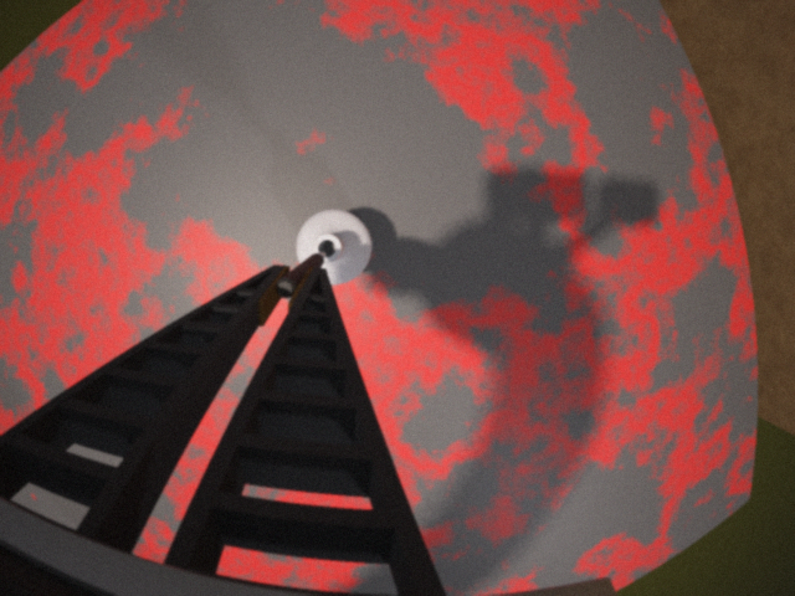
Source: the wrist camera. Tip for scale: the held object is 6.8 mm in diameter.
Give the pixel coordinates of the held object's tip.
(324, 253)
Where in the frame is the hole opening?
(326, 248)
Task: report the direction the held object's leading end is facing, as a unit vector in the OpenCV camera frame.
[0.01, -0.27, 0.96]
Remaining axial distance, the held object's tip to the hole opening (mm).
Hard to tell when looking along the axis: probably 0 to 12 mm. A look from the side would help.
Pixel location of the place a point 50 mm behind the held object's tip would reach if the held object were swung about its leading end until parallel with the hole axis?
(306, 259)
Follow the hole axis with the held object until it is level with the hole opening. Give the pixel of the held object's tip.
(324, 253)
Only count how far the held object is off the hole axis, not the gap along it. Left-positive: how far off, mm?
1.4 mm
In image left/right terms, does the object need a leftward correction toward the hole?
No
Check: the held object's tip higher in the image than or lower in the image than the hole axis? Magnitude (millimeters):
Lower, 2.6 mm
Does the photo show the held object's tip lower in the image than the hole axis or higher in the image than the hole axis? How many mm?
Lower, 2.6 mm
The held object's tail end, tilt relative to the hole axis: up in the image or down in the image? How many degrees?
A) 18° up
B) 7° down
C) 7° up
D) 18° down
B
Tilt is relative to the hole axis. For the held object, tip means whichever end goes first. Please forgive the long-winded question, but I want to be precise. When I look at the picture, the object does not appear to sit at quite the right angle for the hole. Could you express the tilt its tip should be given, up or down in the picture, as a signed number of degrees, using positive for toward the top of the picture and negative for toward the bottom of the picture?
-7°
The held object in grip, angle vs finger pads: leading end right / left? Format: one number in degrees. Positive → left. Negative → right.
-3
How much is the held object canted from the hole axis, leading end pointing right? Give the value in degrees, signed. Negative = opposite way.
4
